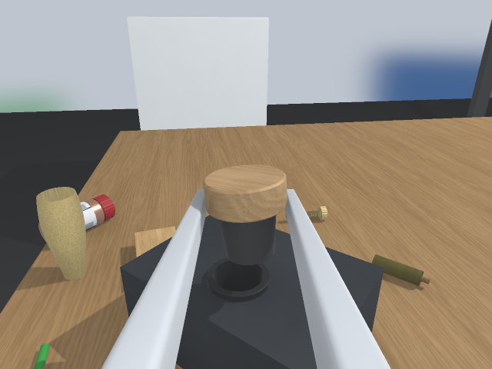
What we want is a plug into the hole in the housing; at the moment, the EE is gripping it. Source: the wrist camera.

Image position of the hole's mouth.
[238, 274]
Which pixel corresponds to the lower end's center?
[250, 251]
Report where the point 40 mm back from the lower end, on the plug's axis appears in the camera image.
[244, 179]
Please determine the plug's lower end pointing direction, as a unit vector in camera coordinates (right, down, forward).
[0.07, 0.94, 0.34]
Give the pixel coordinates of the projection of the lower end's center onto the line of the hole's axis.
[238, 240]
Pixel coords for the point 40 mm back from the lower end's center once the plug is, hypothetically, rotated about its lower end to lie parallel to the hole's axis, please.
[250, 180]
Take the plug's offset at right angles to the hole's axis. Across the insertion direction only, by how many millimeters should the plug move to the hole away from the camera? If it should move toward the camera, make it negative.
+10 mm
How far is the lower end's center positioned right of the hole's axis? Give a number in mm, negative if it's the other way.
6
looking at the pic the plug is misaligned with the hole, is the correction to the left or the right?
to the left
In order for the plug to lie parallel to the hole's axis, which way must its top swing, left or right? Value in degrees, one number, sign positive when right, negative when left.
4
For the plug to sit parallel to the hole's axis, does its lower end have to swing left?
Yes
